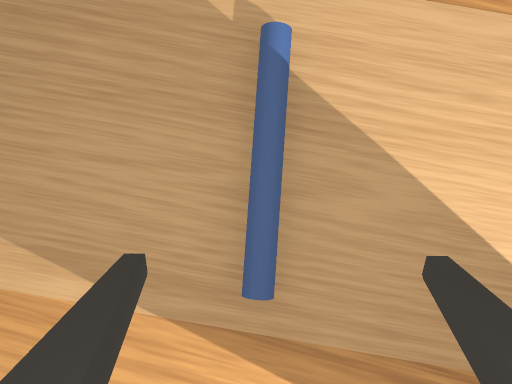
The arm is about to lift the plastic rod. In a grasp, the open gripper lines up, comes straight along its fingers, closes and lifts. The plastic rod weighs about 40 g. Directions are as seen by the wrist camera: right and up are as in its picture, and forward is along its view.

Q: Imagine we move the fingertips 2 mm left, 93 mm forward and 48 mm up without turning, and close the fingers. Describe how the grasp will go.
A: The fingers miss it, and close on air.

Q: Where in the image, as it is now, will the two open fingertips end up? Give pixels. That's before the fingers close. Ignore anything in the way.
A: [190, 144] and [346, 145]

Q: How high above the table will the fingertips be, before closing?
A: 27 mm

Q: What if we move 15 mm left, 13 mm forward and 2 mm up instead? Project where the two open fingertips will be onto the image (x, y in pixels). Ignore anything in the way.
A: [112, 249] and [363, 251]

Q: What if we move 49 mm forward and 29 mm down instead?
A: [178, 308] and [375, 309]

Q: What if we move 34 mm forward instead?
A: [170, 247] and [387, 249]

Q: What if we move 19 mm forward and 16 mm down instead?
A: [161, 297] and [400, 299]
